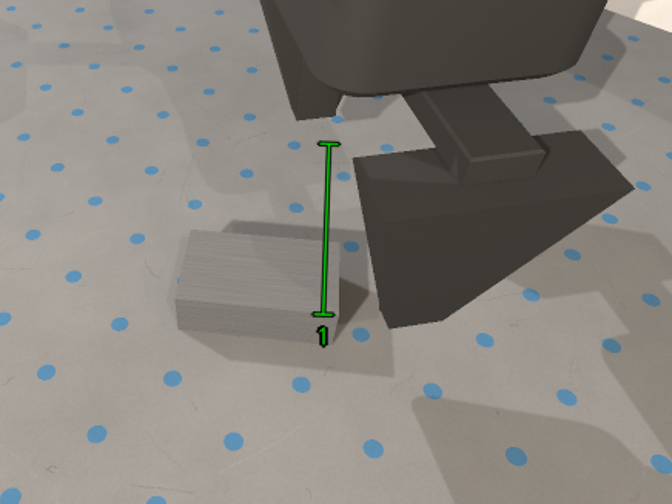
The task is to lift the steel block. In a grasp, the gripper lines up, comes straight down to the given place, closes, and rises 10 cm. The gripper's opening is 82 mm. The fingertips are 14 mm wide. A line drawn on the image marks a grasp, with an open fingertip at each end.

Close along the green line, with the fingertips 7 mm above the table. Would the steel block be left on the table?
Yes.
